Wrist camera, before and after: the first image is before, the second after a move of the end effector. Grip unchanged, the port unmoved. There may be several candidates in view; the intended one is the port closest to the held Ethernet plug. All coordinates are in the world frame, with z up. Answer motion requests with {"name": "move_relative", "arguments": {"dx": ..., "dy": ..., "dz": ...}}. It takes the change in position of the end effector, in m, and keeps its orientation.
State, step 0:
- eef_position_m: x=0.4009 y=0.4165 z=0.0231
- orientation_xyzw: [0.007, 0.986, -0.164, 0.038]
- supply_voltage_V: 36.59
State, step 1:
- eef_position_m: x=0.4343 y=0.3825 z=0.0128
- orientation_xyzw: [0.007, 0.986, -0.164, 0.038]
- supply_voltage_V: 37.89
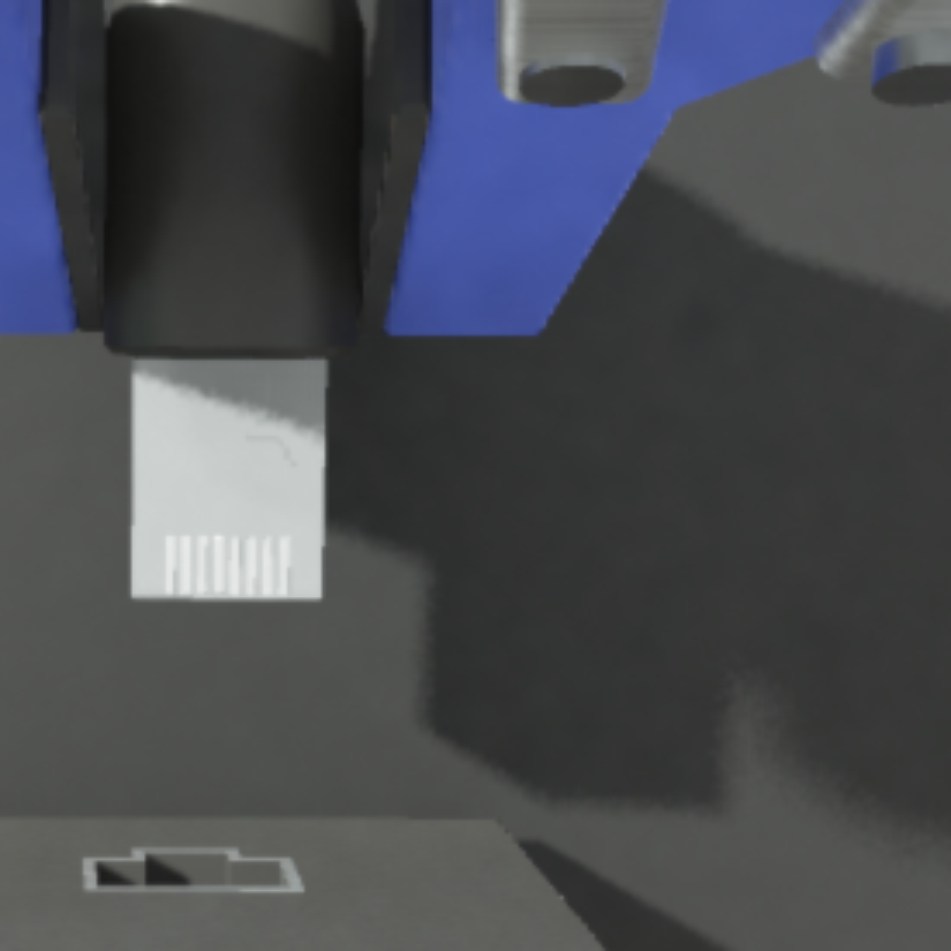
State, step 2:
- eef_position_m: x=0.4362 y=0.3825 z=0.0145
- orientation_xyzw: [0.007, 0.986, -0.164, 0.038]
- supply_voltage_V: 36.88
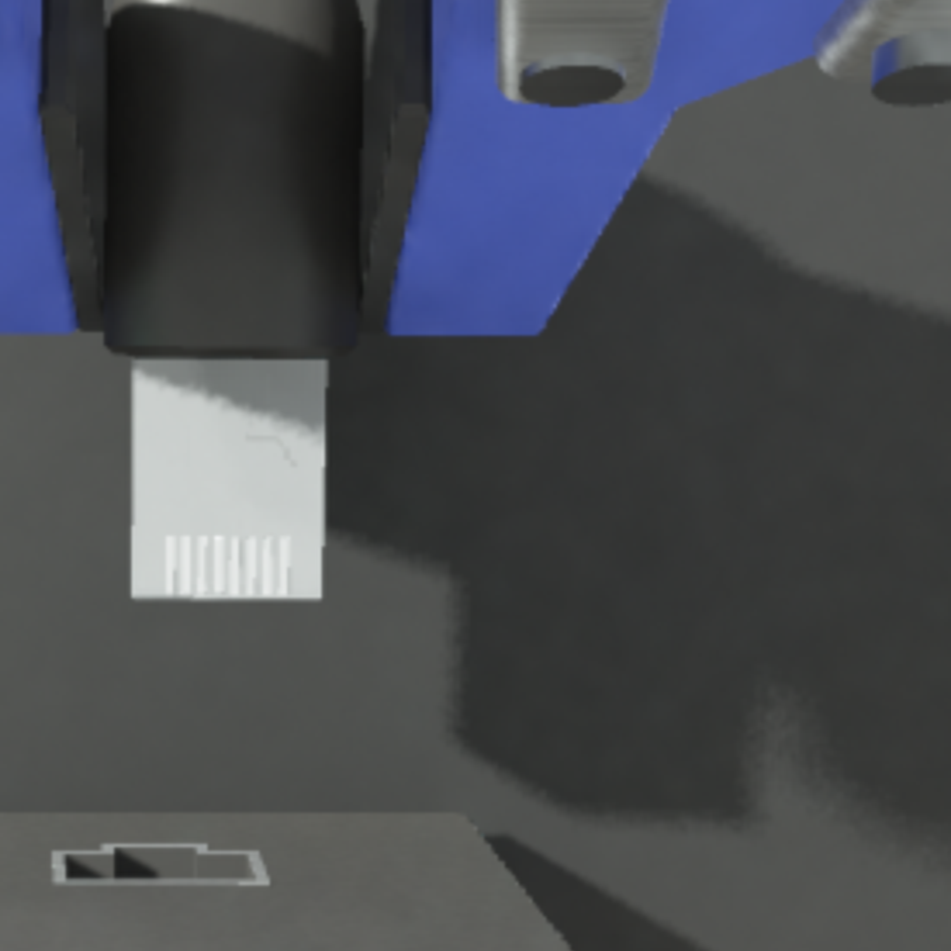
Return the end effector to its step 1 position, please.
{"name": "move_relative", "arguments": {"dx": -0.0019, "dy": 0.0000, "dz": -0.0017}}
